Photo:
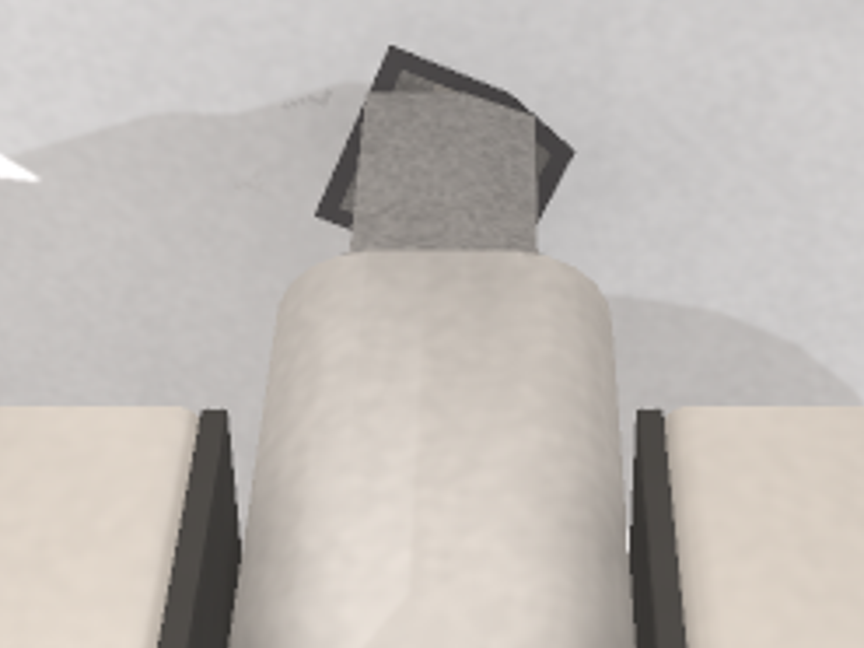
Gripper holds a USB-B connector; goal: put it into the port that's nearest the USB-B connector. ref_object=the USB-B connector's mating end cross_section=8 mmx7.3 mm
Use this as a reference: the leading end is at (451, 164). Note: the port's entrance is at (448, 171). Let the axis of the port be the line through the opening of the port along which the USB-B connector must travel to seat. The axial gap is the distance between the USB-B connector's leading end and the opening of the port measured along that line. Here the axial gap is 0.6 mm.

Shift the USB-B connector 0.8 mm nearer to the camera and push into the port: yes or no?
No. That move goes the wrong way. Tilt the USB-B connector's rear end 6.5 deg to the left, pivoting on its leading end. Roll it 21.8 deg clockwise, as seen from its rear end. Move the USB-B connector 0.8 mm further from the camera. Then guide it straight in.

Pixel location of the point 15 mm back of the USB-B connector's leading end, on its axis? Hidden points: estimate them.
(443, 403)

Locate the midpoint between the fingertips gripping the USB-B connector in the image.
(437, 607)

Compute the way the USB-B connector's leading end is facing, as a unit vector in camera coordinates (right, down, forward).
[0.00, -0.53, 0.85]

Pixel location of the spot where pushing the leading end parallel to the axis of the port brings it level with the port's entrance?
(453, 156)
